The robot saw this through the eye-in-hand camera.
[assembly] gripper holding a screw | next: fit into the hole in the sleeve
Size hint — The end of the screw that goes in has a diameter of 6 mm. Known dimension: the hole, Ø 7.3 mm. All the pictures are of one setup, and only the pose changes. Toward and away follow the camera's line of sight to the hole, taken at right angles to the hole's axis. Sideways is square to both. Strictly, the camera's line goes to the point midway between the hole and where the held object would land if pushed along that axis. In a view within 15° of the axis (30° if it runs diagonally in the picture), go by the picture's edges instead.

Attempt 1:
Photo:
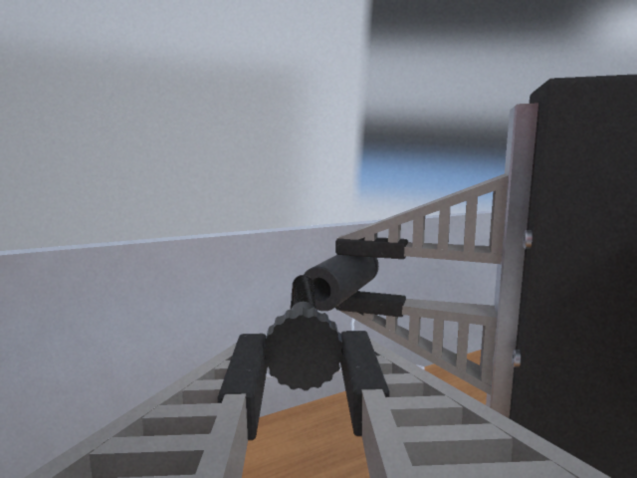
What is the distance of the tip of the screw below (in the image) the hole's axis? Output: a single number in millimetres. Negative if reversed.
-3.6
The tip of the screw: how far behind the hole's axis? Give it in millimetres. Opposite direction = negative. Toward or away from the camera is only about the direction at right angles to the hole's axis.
-2.2
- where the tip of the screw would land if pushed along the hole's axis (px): (319, 275)
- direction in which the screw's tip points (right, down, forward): [-0.04, -0.18, 0.98]

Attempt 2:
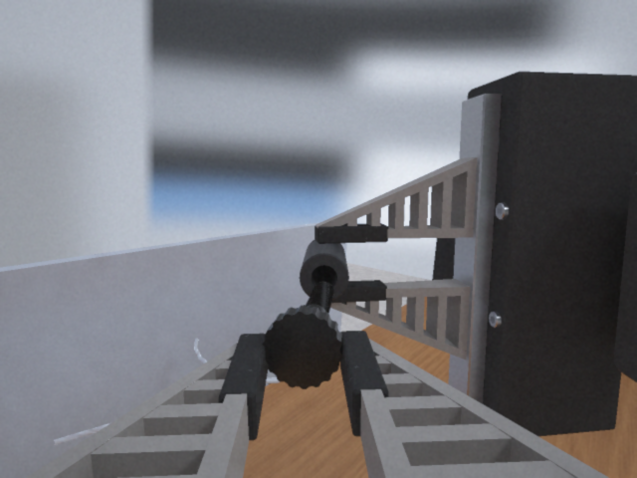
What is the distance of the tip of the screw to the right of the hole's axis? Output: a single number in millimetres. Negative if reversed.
-0.1
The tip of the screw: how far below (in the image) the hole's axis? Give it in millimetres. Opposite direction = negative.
3.7
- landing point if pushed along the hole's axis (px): (323, 291)
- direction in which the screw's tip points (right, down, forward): [0.10, -0.13, 0.99]

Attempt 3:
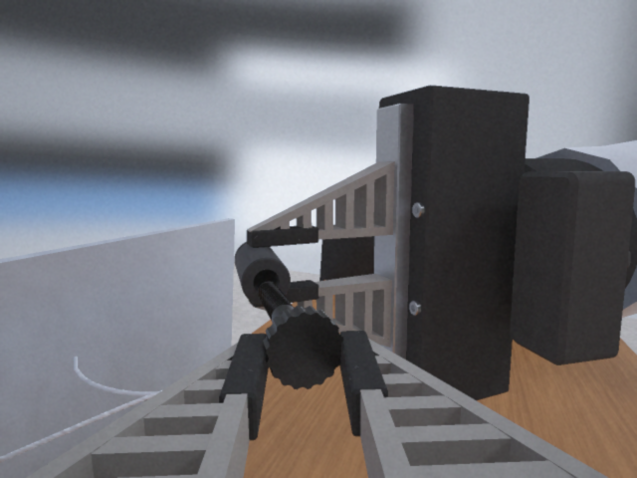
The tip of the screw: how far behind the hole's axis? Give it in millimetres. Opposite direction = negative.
1.9
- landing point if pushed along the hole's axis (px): (267, 289)
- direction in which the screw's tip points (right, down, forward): [-0.27, -0.13, 0.95]

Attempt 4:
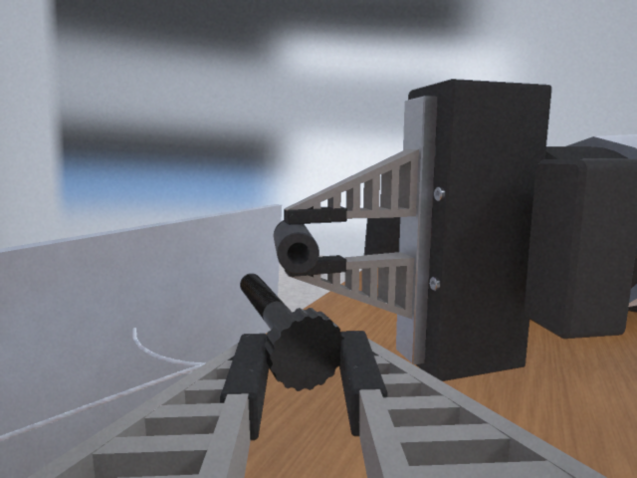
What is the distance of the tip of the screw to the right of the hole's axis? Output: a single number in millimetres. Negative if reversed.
-15.0
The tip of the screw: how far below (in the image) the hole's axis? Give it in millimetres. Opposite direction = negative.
2.6
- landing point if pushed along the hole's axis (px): (251, 262)
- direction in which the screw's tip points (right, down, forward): [-0.38, -0.20, 0.90]

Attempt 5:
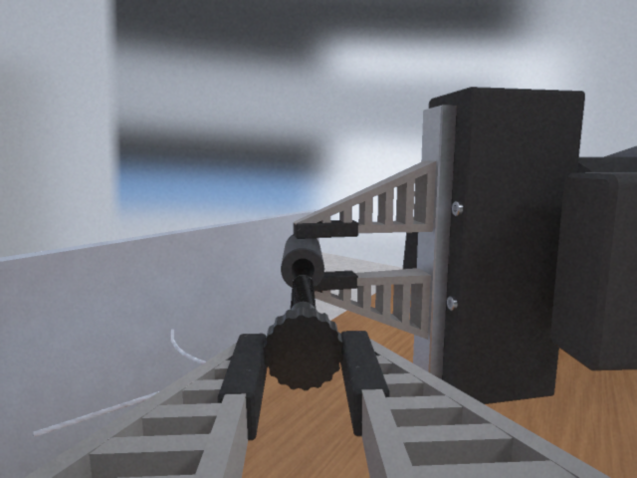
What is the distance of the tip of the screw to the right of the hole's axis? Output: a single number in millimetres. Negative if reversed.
0.0
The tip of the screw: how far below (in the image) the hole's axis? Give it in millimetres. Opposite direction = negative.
0.0
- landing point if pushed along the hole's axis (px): (302, 269)
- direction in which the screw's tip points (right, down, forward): [-0.04, -0.18, 0.98]

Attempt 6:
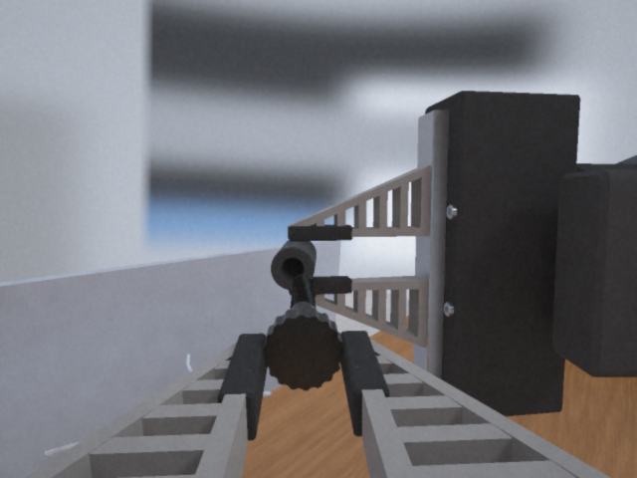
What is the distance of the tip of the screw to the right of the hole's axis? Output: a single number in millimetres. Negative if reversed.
4.1
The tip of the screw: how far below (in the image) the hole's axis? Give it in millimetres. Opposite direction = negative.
1.4
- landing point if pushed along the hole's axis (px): (305, 273)
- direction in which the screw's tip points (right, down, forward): [-0.04, -0.18, 0.98]

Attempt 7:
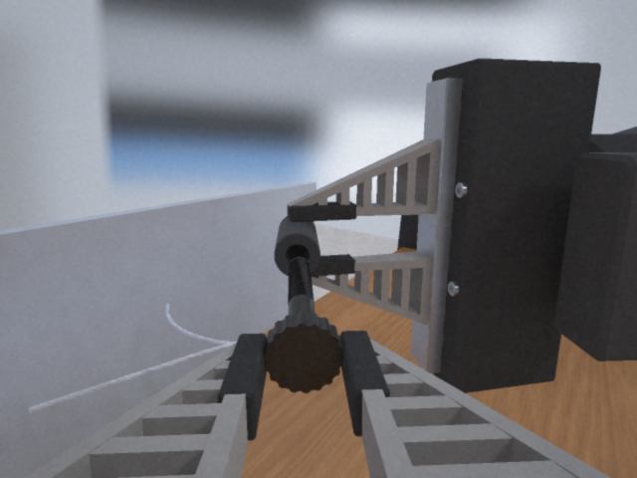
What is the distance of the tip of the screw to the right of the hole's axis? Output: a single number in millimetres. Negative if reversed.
0.5
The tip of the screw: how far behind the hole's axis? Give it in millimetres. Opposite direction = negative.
-0.1
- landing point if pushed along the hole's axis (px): (299, 256)
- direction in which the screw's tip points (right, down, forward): [-0.06, -0.32, 0.95]

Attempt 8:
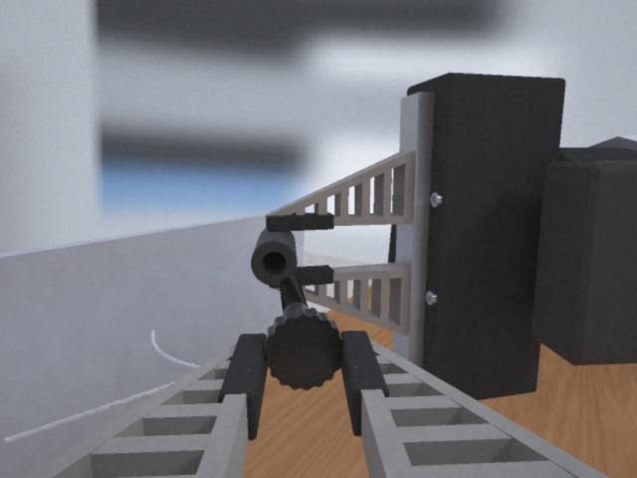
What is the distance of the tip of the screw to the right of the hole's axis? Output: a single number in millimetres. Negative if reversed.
4.6
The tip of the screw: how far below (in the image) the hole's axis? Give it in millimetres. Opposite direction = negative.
3.8
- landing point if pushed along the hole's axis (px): (289, 275)
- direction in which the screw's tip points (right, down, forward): [-0.12, -0.17, 0.98]
